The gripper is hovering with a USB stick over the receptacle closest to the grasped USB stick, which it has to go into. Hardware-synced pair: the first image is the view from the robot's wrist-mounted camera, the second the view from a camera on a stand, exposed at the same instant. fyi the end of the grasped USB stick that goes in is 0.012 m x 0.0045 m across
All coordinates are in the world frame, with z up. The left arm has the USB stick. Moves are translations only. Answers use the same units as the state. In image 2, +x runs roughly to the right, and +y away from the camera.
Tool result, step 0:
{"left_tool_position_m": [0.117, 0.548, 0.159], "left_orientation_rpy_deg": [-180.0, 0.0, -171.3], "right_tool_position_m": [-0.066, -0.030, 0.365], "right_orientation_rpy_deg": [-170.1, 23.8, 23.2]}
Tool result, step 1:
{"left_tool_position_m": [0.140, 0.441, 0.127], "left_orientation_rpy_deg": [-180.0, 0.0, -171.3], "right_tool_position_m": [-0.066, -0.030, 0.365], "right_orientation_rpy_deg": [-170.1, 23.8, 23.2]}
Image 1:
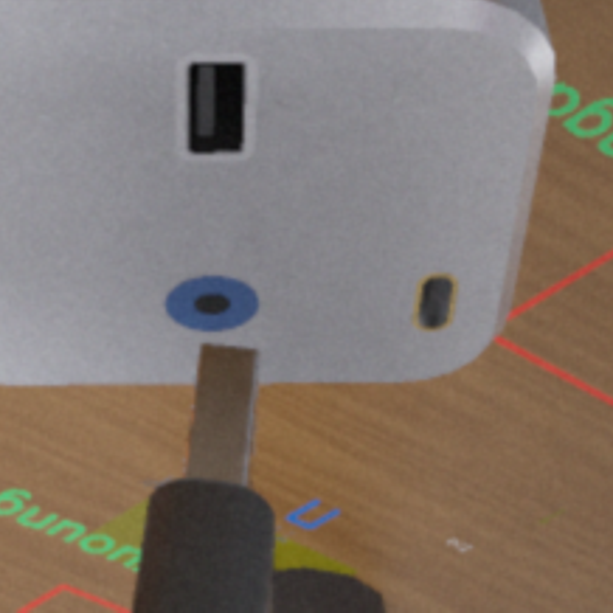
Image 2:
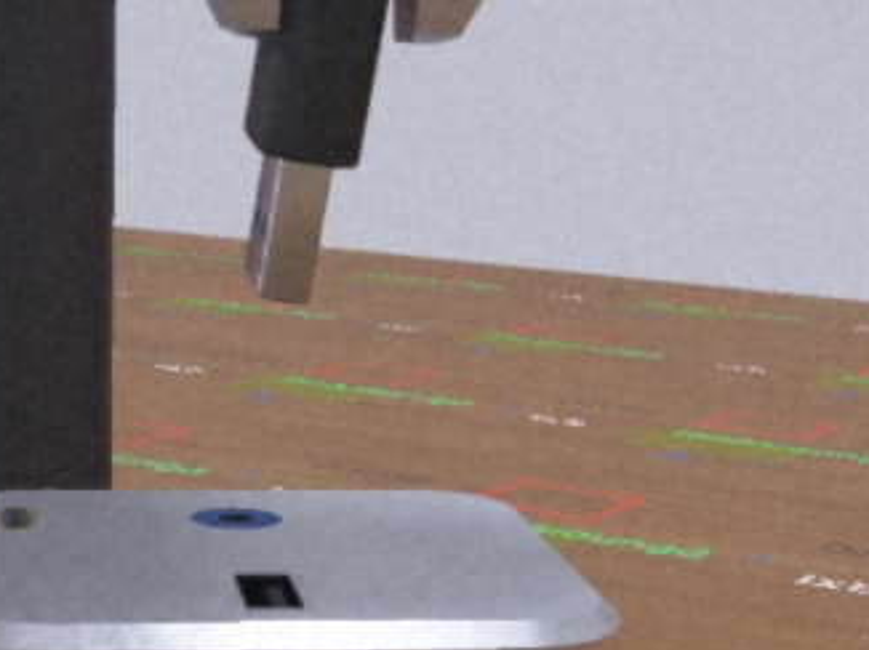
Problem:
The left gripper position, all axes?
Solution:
[0.140, 0.441, 0.127]

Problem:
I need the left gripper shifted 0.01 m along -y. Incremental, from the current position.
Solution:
[0.000, -0.010, 0.000]
